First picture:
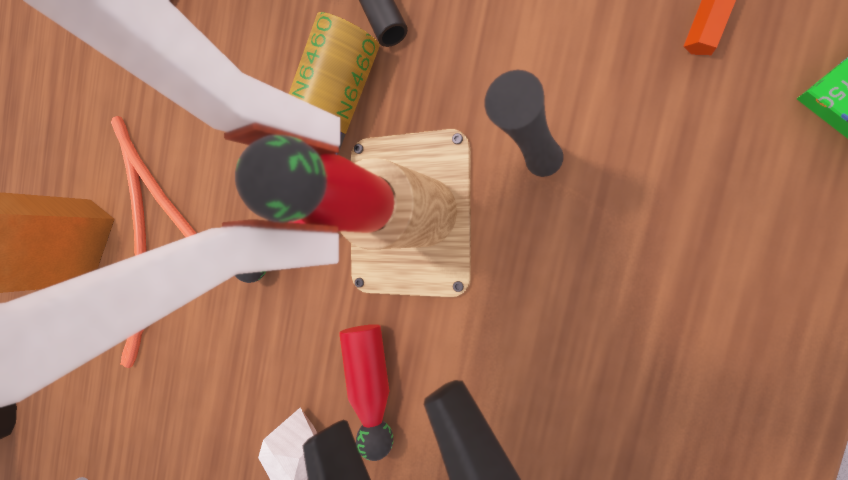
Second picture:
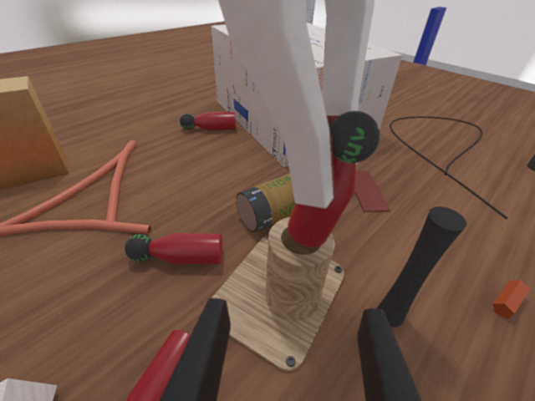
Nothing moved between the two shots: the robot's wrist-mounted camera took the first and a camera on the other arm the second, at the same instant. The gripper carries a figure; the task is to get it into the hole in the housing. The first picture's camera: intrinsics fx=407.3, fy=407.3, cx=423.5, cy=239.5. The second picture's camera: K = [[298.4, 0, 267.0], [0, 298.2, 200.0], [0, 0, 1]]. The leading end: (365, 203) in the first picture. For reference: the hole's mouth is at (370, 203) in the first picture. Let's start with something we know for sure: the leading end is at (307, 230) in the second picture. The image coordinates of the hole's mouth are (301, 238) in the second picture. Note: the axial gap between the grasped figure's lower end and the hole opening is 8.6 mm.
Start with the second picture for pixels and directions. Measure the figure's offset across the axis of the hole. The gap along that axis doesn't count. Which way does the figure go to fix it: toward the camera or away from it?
Away from the camera, 1.6 mm.
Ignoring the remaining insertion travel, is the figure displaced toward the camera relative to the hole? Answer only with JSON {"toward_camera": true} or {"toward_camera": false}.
{"toward_camera": true}
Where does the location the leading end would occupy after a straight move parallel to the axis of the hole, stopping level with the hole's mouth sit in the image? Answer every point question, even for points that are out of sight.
(305, 241)
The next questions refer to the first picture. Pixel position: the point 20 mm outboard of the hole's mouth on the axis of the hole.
(341, 198)
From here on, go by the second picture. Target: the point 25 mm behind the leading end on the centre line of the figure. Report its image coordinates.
(324, 195)
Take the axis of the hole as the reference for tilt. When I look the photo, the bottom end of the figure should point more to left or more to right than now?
right
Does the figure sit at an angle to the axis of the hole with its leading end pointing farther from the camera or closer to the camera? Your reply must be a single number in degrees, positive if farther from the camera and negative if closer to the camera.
+3.2
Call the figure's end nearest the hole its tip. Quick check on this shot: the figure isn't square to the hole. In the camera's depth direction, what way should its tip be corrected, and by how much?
Toward the camera, 3.2°
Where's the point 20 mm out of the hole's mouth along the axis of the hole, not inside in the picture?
(305, 210)
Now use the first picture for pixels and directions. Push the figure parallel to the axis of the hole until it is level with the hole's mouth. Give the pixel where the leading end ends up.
(377, 205)
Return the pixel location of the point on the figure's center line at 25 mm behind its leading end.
(338, 195)
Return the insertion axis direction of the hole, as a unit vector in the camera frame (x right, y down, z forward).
[0.37, 0.00, 0.93]
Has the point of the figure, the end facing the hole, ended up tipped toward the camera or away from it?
Away from it
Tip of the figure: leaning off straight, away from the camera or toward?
Away
